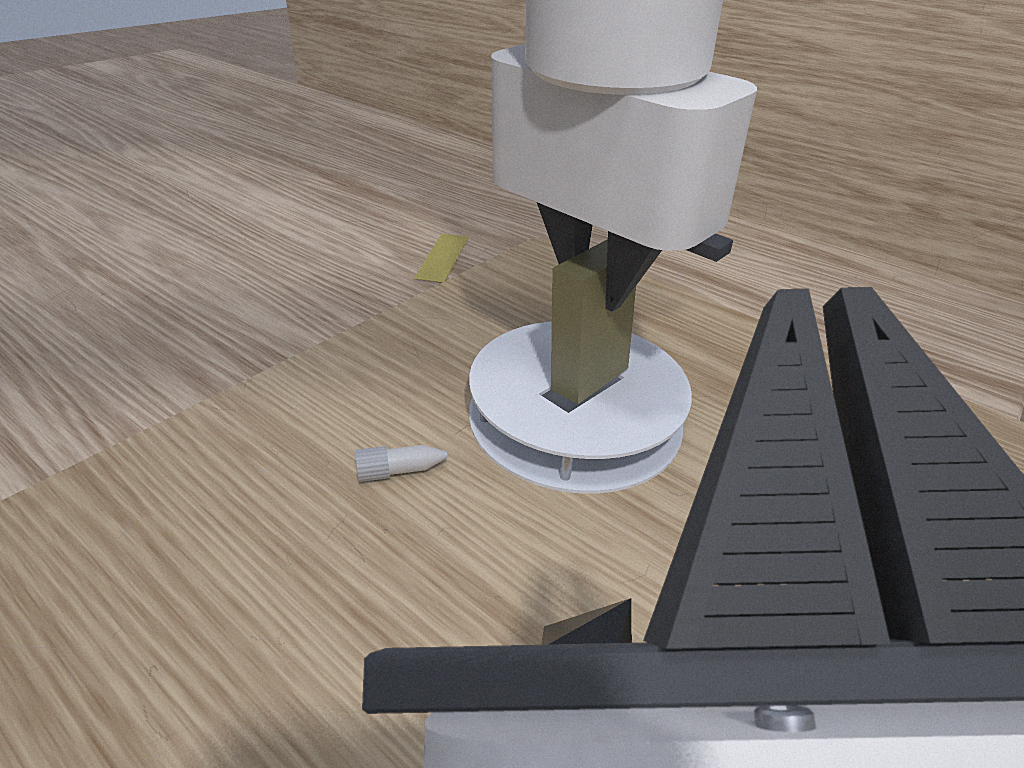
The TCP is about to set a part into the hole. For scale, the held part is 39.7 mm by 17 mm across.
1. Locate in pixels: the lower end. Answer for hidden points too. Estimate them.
(590, 378)

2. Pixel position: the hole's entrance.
(582, 385)

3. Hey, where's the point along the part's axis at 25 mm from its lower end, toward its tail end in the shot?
(592, 335)

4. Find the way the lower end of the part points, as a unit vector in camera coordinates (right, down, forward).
[0.02, 0.80, 0.59]

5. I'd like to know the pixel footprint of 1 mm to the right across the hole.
2.1

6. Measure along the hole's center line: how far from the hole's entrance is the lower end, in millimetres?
1 mm

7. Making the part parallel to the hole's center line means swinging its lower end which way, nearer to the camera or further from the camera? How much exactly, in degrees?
0°

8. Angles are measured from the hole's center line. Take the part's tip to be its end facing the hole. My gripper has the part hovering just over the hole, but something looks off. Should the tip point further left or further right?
Further left.

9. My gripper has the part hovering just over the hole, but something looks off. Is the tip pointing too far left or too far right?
Too far right.

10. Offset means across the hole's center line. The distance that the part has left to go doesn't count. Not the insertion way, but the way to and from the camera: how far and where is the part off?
5 mm too far from the camera

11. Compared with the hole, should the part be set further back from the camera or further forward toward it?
Further forward
